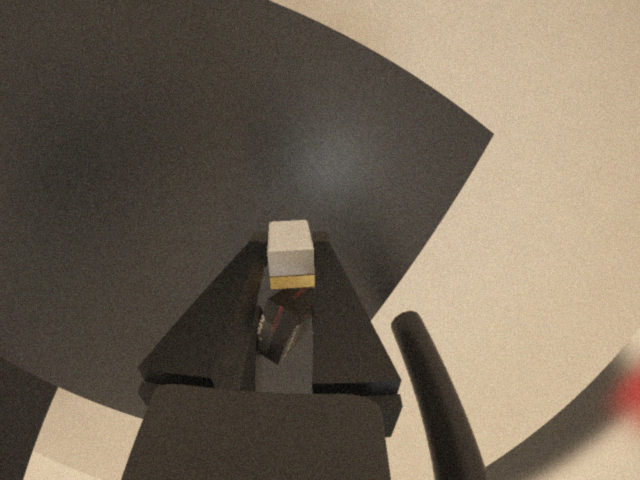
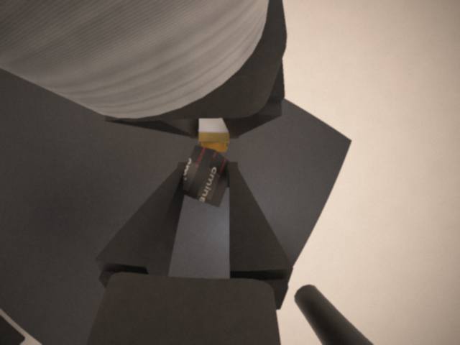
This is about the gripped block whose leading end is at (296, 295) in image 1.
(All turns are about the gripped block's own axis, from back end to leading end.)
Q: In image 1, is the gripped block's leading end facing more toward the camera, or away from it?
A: Toward
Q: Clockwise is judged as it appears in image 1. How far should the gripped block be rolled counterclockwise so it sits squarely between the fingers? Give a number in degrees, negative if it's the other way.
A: 26
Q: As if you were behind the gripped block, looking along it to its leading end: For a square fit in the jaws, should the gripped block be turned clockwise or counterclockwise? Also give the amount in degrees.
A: 26° clockwise
